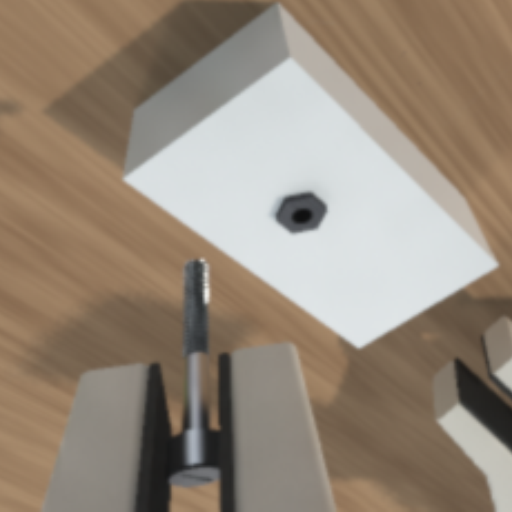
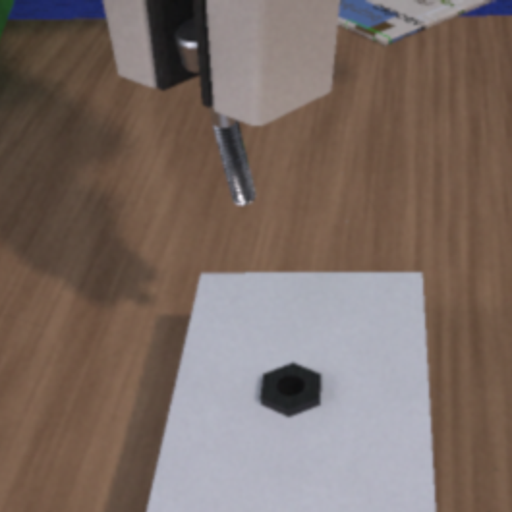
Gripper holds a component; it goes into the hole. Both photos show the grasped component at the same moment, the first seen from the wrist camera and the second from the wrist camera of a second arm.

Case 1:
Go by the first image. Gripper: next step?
Tilt the component's tail end 9 degrees toward the viewer, pivoting on its tip. Move the component 2.02 cm to the right and 1.43 cm away from the viewer. Then slide it straight in.
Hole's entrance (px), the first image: (302, 216)
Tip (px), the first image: (195, 264)
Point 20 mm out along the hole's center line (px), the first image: (318, 305)
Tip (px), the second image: (244, 197)
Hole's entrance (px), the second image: (290, 385)
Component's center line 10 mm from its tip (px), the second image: (231, 144)
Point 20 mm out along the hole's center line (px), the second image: (282, 284)
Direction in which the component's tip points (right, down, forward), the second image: [0.14, 0.55, 0.82]
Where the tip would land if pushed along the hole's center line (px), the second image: (255, 294)
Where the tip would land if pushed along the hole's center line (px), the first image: (197, 177)
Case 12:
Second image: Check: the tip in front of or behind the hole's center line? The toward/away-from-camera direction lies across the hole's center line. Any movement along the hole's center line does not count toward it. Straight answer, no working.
Behind
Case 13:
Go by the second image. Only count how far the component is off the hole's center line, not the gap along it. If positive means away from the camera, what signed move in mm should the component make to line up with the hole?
-24.4 mm
